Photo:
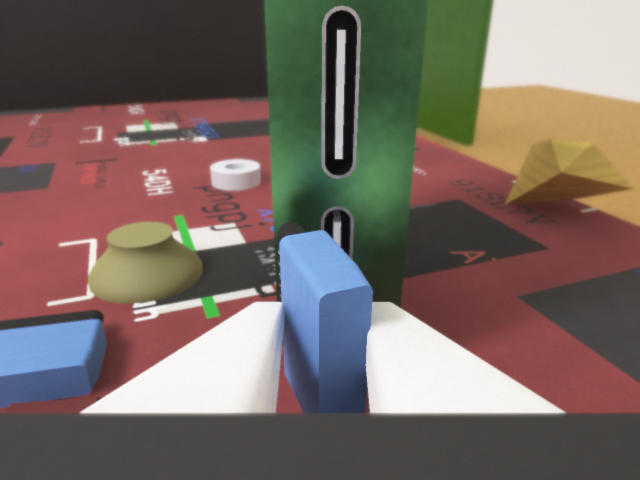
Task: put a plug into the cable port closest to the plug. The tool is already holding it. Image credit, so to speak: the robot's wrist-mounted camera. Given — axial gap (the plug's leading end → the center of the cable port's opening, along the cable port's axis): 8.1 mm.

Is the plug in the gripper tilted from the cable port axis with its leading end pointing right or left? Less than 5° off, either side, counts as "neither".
left
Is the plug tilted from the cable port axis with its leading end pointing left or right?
left
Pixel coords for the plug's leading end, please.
[290, 286]
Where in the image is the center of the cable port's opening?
[336, 272]
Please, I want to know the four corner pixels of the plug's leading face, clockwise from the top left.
[276, 224], [301, 221], [303, 338], [281, 343]
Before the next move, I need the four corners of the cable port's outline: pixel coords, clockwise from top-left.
[324, 210], [351, 210], [347, 327], [323, 327]
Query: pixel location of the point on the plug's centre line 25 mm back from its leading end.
[335, 355]
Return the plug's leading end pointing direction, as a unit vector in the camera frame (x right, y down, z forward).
[-0.37, -0.44, 0.82]
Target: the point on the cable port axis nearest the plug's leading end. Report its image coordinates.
[337, 290]
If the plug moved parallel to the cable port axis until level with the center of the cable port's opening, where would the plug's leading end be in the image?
[292, 268]
